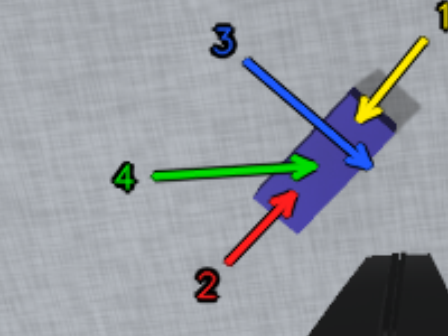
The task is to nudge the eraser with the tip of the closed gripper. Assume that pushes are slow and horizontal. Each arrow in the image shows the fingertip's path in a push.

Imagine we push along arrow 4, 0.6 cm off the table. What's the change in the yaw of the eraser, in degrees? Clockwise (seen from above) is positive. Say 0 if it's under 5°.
-27
